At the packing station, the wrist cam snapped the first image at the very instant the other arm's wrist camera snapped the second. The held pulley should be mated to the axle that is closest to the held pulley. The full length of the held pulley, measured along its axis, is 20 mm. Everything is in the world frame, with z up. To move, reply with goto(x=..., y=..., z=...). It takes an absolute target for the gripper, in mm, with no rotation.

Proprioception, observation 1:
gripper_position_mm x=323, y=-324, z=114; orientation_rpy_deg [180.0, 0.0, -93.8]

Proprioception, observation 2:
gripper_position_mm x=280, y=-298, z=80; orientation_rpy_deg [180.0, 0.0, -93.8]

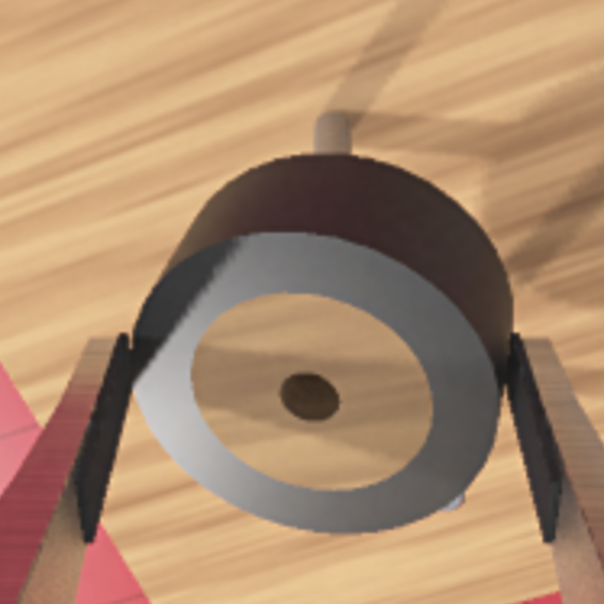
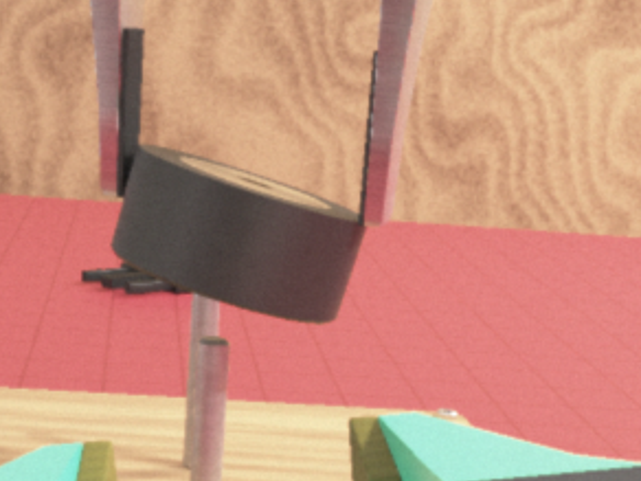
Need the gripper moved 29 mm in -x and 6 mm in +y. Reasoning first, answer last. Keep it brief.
Now at x=280, y=-298, z=80
Move by x=-29, y=6, z=0
x: 280 - 29 = 251
y: -298 + 6 = -292
z: 80 + 0 = 80
Answer: goto(x=251, y=-292, z=80)
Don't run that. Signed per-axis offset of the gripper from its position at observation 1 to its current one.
x=-43, y=26, z=-34
